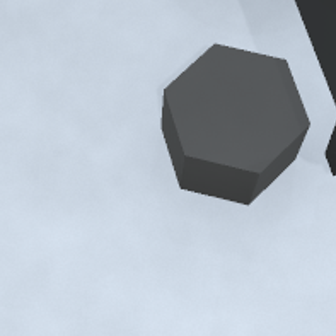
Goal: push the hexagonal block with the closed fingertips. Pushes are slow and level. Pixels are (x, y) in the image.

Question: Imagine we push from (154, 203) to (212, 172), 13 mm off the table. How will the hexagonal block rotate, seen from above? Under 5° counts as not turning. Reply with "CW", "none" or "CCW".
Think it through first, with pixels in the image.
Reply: In the image, it goes mostly right.
The center of mass is at (231, 125). Projected to the push's height, it's at (230, 131).
The push's line passes below the center of mass.
Pushing right, below the center of mass, turns it counterclockwise.
Answer: CCW
